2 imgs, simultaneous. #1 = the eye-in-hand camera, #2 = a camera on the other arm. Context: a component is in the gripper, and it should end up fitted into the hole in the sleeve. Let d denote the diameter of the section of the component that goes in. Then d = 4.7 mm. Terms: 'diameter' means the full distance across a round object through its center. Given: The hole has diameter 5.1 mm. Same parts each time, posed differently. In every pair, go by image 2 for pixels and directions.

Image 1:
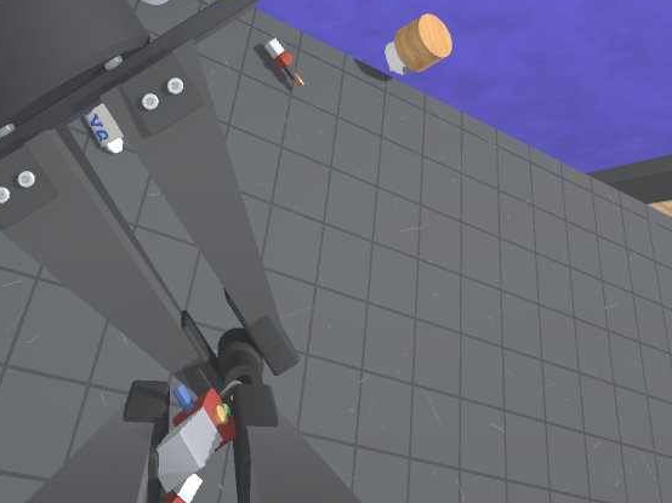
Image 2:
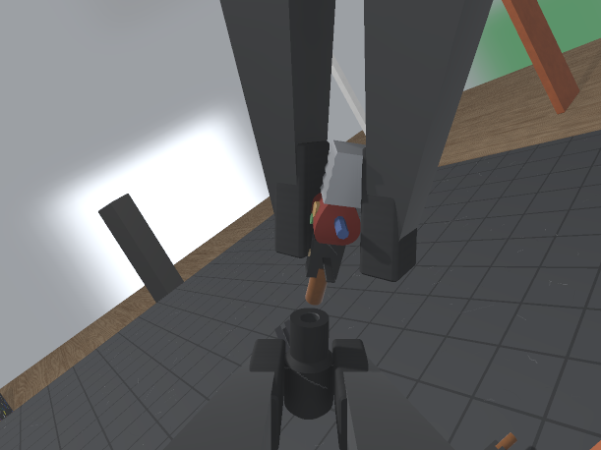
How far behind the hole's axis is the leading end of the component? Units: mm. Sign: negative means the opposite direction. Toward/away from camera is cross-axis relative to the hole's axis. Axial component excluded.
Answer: -2.6
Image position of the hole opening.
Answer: [309, 317]
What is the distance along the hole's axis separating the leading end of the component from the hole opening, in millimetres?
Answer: 6.5 mm

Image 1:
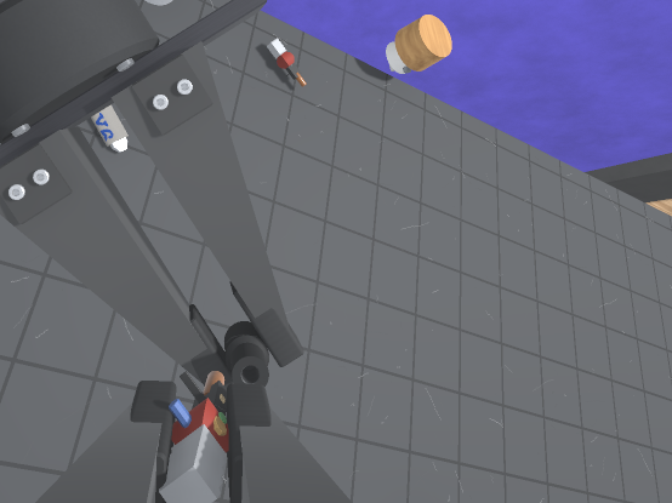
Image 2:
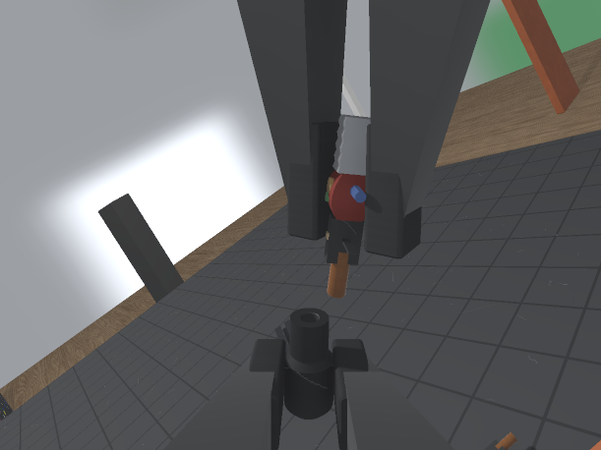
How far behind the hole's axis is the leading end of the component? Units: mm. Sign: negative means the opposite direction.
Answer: -8.3
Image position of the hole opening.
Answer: [309, 317]
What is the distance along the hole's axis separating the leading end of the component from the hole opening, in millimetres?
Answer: 10.8 mm
